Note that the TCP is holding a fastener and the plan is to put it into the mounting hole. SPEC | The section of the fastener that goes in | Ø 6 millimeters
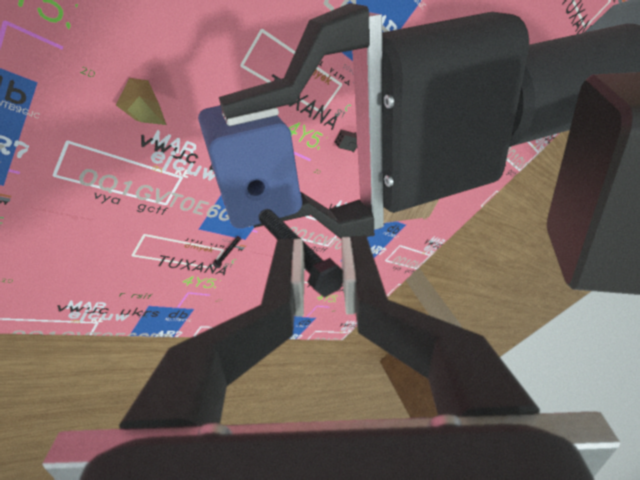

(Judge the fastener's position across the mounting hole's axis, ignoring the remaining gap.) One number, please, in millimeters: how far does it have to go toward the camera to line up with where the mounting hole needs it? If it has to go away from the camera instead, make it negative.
+4.2 mm

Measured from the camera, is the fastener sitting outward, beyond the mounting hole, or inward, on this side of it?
Outward

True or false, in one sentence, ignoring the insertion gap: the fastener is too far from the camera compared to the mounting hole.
True, it is too far from the camera.

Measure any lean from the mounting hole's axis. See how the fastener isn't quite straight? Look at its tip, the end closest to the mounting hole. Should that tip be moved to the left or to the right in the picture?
Right
